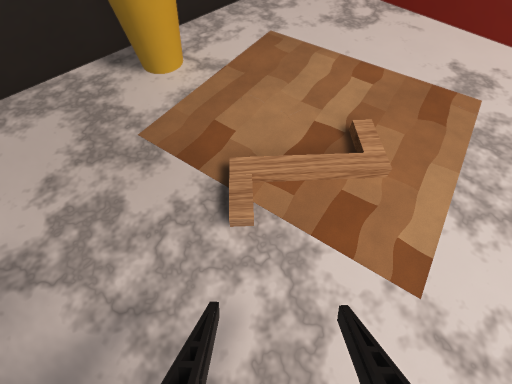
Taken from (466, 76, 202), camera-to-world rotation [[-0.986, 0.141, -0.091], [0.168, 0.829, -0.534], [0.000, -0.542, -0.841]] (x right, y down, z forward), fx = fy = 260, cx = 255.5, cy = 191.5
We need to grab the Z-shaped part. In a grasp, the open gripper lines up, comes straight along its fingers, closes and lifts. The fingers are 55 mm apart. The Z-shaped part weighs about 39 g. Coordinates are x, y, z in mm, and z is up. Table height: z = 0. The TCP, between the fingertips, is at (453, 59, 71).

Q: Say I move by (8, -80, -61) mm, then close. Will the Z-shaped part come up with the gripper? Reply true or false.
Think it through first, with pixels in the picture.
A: Open fingertips: (209, 219) and (275, 221)
Their height above the table: 9 mm
Way in: clear.
The fingers overlap it by 4 mm from their tips.
Width at the pads: 19 mm
Once gripped, the pads press on it head-on.
Weight: about 39 g
Center of mass: (308, 167)
The pads can hold that.
Answer: true

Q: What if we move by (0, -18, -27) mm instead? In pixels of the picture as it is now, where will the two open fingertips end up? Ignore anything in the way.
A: (221, 283) and (315, 286)

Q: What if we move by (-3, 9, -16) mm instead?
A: (231, 332) and (341, 335)

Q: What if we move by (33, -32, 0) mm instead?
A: (151, 254) and (256, 256)

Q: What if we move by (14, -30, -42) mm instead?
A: (202, 275) and (285, 277)
